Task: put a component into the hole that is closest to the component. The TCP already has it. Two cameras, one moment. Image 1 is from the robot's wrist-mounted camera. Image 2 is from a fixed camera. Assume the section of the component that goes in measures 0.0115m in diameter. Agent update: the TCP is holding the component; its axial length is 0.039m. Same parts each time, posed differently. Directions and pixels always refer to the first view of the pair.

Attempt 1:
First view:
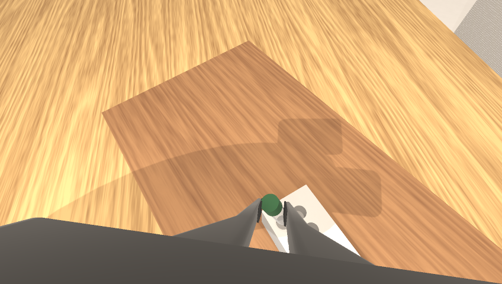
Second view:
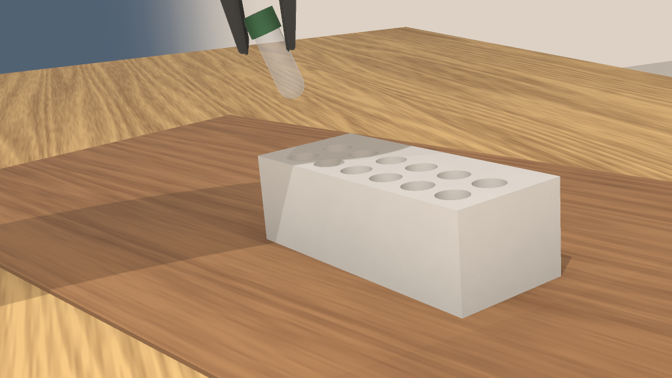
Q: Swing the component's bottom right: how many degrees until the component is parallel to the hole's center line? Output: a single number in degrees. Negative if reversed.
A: -19
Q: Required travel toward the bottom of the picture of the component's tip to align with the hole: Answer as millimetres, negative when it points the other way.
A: -4.7
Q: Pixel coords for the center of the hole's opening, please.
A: (283, 222)
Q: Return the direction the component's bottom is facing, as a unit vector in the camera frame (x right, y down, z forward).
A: [0.37, 0.54, 0.75]

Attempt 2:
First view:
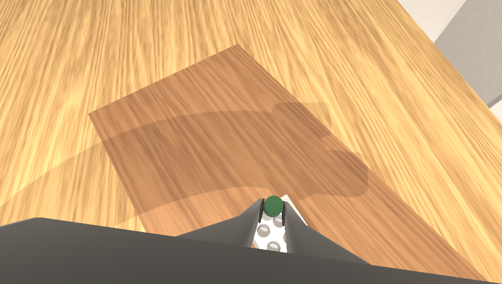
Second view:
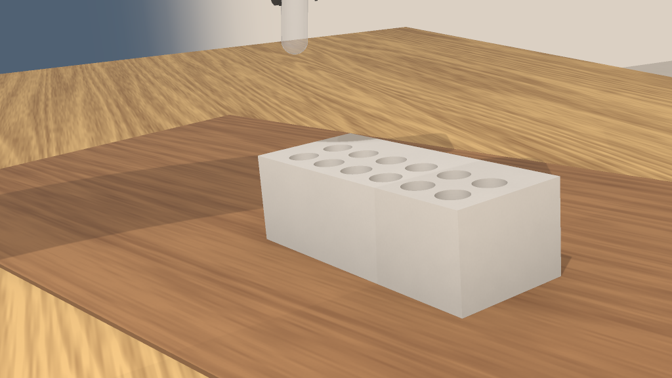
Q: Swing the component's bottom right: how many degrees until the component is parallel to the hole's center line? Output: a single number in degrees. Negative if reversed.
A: 5
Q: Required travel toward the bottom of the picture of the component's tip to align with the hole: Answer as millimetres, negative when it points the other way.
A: 4.3
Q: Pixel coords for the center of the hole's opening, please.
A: (263, 230)
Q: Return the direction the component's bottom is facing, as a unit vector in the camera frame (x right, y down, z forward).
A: [-0.09, 0.44, 0.89]

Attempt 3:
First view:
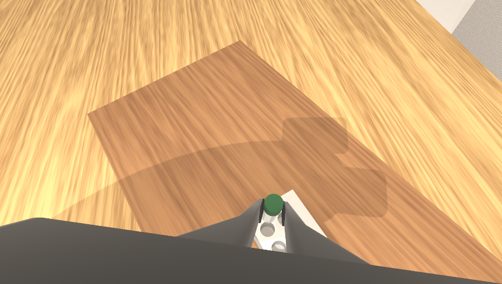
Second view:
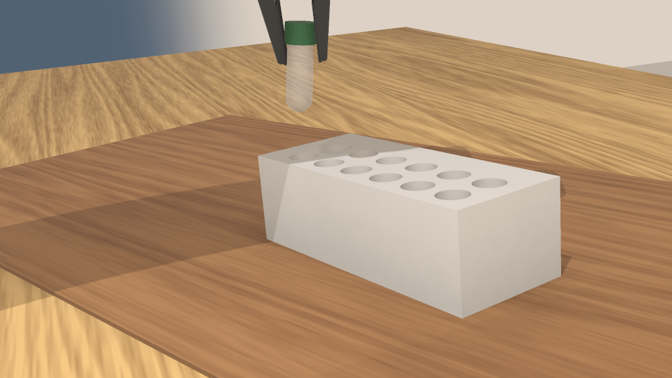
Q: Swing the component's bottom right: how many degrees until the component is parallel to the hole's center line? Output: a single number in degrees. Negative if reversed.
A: 6
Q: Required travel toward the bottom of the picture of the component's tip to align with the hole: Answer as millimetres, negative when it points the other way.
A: 4.9
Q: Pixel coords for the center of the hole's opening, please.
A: (267, 229)
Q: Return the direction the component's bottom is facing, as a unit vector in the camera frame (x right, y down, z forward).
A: [-0.06, 0.53, 0.85]

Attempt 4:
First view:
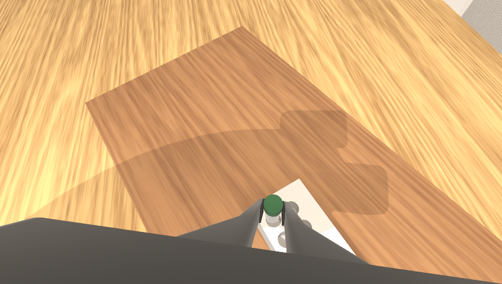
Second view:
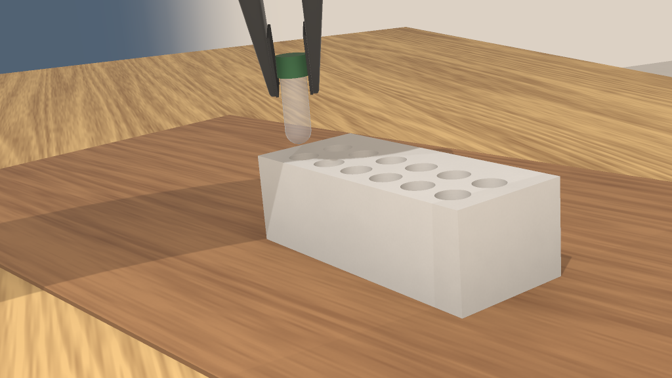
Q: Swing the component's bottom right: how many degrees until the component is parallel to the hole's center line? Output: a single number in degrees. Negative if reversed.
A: 0
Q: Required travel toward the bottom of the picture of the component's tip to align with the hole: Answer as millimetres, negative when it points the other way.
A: 0.5
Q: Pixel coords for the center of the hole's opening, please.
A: (273, 219)
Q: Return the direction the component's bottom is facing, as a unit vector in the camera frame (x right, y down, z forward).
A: [0.05, 0.51, 0.86]
